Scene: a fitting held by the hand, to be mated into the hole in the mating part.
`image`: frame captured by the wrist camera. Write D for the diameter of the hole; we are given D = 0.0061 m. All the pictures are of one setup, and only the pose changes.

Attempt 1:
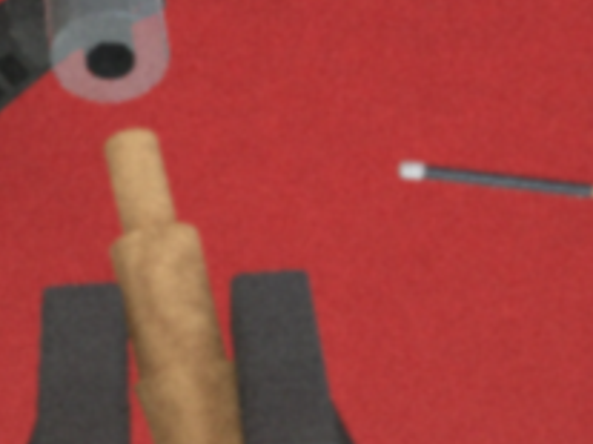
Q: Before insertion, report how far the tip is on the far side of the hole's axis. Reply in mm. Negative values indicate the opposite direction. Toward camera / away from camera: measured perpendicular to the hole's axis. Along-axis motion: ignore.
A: 1
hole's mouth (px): (110, 61)
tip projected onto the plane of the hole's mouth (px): (120, 64)
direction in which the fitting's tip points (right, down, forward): [-0.23, -0.96, 0.15]
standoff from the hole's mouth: 12 mm

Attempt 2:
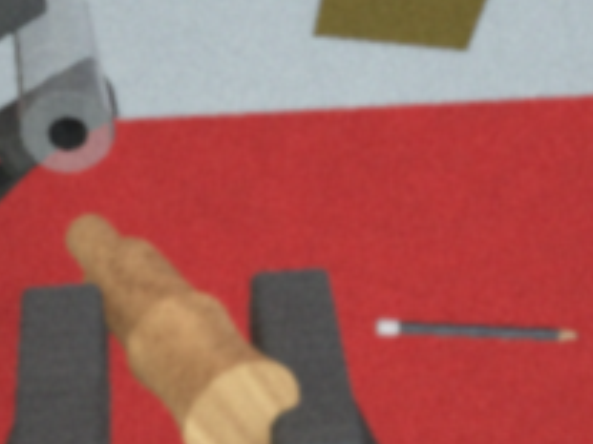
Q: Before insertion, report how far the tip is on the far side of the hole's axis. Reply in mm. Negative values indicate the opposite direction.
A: -3
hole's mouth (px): (68, 134)
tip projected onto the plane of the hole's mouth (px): (70, 113)
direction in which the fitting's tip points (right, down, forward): [-0.45, -0.52, 0.72]
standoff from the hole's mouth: 27 mm

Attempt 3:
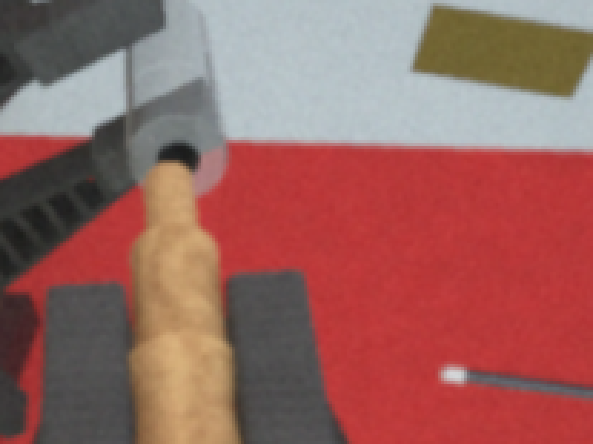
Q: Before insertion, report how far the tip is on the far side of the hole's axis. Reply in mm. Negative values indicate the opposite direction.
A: -6
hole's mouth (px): (178, 160)
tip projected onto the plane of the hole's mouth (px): (164, 123)
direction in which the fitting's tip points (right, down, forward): [-0.08, -0.83, 0.55]
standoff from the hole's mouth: 12 mm

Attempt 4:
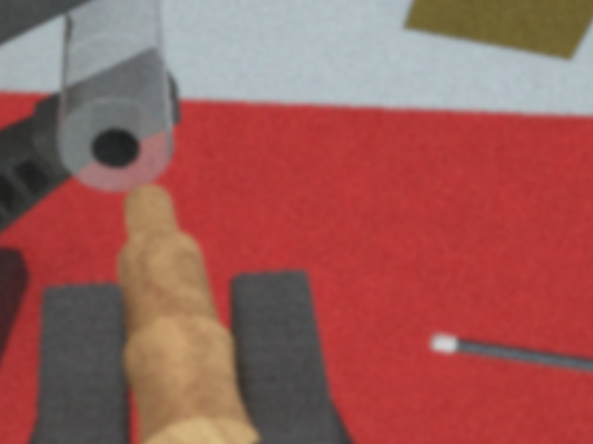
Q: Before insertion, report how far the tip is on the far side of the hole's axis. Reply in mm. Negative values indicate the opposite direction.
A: 6
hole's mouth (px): (115, 148)
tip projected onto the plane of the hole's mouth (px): (146, 186)
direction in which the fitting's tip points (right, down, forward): [-0.17, -0.72, 0.68]
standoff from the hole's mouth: 3 mm
